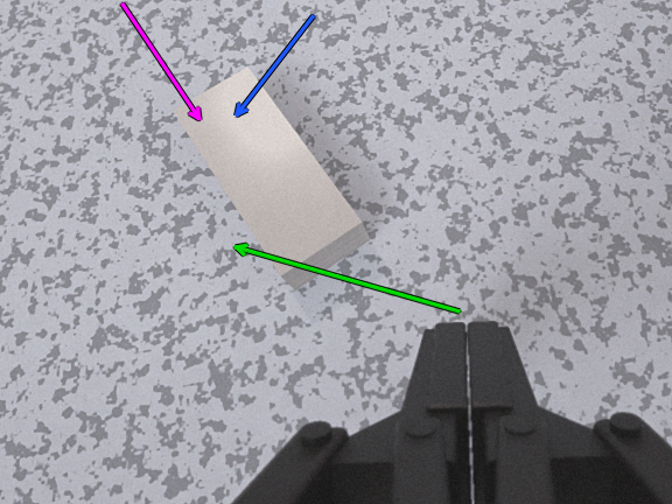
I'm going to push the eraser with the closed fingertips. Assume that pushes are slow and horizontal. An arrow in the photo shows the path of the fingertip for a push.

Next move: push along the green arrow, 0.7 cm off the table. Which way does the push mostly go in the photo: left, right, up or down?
left

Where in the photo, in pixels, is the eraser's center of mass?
(270, 175)

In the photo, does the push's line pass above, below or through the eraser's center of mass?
Below it

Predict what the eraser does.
It slides, and turns clockwise by about 35° (seen from above).
